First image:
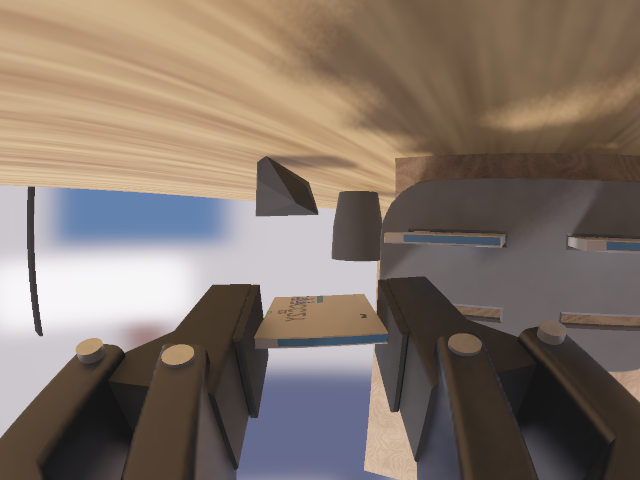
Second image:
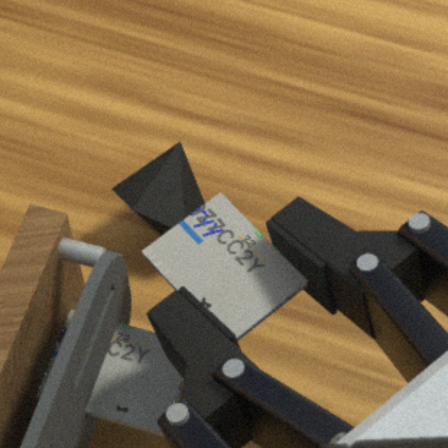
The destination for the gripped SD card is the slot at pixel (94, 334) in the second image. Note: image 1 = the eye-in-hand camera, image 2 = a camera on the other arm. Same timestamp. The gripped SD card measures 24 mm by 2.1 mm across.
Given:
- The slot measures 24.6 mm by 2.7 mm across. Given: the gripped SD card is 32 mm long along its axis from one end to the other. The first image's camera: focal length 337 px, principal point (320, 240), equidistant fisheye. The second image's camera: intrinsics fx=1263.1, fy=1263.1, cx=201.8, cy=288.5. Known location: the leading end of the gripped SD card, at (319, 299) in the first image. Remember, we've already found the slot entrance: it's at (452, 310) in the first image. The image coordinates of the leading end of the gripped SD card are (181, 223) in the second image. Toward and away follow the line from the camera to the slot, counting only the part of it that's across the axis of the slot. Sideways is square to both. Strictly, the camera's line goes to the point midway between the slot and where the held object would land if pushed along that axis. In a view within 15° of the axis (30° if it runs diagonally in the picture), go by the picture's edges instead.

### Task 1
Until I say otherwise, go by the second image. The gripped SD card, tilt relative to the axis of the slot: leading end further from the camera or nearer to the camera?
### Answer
Further

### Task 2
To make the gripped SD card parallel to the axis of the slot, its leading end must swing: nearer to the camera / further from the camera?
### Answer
Nearer

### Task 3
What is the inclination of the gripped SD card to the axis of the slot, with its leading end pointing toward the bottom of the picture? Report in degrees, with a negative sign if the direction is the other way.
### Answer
-29

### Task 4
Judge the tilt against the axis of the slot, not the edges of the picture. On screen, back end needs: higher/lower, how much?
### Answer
Higher, 29°

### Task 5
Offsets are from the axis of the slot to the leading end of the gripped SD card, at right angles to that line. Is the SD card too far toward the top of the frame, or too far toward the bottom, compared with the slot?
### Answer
Too far toward the top

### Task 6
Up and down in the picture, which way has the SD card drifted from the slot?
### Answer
Up

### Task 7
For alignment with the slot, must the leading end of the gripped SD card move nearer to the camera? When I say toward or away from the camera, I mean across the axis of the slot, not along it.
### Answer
Yes

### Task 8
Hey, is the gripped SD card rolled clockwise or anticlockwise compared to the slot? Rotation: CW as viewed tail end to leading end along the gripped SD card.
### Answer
Anticlockwise
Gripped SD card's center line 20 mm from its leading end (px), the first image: (320, 321)
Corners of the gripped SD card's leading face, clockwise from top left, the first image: (274, 297), (363, 293), (363, 301), (275, 304)
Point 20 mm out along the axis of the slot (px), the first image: (434, 333)
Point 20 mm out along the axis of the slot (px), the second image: (178, 357)
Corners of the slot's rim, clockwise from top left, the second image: (112, 286), (113, 291), (77, 385), (75, 380)
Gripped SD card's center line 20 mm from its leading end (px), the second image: (235, 279)
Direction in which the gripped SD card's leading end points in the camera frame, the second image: [-0.63, -0.67, 0.39]
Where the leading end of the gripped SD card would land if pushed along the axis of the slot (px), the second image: (143, 213)
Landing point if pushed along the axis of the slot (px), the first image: (337, 293)

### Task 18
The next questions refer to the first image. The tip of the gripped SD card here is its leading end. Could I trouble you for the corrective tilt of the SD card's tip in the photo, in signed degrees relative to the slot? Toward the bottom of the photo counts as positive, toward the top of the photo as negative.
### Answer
+19°

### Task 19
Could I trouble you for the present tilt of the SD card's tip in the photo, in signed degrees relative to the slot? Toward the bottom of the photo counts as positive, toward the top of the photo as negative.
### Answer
-19°

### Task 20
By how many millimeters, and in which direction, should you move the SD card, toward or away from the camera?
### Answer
27.8 mm toward the camera

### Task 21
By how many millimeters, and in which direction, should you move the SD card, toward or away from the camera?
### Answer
27.8 mm toward the camera

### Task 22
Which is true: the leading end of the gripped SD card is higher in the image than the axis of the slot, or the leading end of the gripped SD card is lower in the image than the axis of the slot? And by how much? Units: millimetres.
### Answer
Higher, 19.4 mm

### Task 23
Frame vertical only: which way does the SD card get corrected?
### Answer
Toward the bottom

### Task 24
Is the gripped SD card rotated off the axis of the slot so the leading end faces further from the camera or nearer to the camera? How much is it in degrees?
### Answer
Further, 29°
